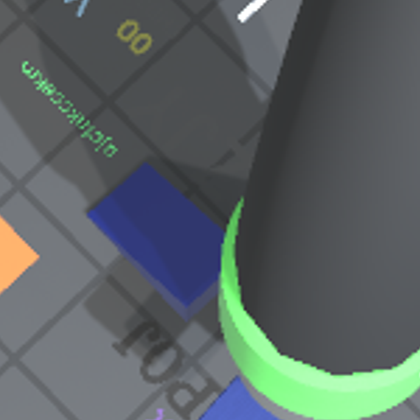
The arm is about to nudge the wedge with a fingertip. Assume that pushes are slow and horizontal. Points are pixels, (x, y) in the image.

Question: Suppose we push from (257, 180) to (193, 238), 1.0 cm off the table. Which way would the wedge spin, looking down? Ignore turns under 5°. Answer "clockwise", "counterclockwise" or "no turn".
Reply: no turn
